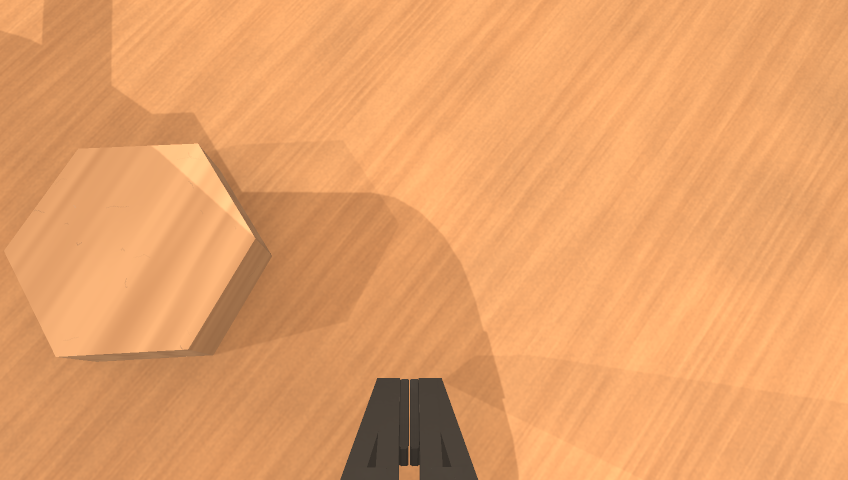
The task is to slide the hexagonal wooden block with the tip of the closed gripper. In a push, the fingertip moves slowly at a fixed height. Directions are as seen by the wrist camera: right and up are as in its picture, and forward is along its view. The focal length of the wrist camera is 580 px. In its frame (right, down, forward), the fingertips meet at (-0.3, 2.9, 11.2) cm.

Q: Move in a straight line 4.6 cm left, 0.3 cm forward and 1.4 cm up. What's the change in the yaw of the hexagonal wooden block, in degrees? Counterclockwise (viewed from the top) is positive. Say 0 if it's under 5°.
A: -16
